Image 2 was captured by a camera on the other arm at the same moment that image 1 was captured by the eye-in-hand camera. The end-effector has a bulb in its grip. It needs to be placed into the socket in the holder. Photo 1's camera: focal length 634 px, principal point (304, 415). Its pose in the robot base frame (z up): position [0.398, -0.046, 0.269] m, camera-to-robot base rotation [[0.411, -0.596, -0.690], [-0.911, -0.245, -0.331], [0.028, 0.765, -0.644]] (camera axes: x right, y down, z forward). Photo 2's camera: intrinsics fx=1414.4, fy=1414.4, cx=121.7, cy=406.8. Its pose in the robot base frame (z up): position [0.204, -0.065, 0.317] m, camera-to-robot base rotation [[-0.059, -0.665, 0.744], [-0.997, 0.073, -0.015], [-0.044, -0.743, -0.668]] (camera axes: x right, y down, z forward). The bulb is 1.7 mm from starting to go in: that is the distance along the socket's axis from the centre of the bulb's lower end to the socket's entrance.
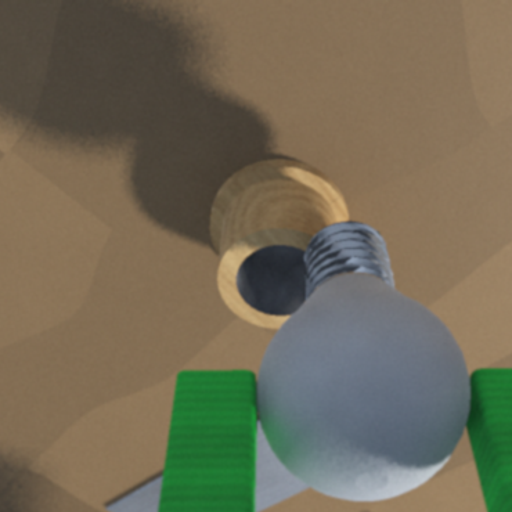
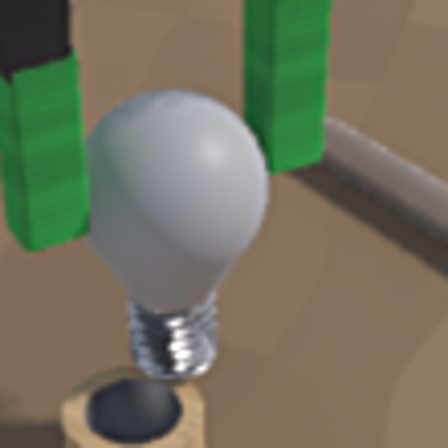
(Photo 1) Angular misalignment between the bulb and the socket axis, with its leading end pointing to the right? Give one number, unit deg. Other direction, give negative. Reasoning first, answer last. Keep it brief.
Leading end at (345, 255)
30 mm back along its center line: (364, 418)
If it were straight, that would be at (364, 418)
The difference has a component of 0.0 px to the right
At about 9.04 px/mm, that's 0.0 / 9.04 = 0.0 mm
Its back end leans asin(0.0 / 30) = 0° that way
Answer: 0
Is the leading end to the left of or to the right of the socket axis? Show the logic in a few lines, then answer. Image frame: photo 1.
Leading end at (345, 255), socket at (280, 282)
Gap along the axis ≈ 1.7 mm
Pushed straight in, it lands at (344, 248)
Its miss has a component of 66.4 px to the right
Scale that way ≈ 6.83 px/mm
Offset = 66.4 / 6.83 = 9.7 mm
Answer: right
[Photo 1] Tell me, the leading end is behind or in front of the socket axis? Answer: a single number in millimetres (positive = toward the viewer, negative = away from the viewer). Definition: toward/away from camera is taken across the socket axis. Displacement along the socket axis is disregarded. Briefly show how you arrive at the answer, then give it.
Photo 1: leading end at (345, 255), socket at (280, 282)
Photo 2: leading end at (173, 353), socket at (133, 411)
Let g be the gap along the axis, d the offset away from photo 1's camera, and s the offset to the right in photo 1
s ≈ 9.7 mm
In photo 1 it looks -3.8 mm out along the axis: 0.62 g + 0.78 d - 0.06 s = -3.8
In photo 2 it looks 7.5 mm out along the axis: 0.74 g - 0.58 d + 0.33 s = 7.5
Solving: g = 1.6 mm, d = -5.4 mm
Answer: 5.4
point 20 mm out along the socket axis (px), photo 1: (280, 379)
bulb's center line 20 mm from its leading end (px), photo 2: (170, 232)
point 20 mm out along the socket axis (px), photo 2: (126, 290)
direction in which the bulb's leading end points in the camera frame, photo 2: [0.04, 0.74, 0.67]
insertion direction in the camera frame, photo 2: [0.04, 0.74, 0.67]
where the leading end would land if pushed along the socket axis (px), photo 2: (173, 363)
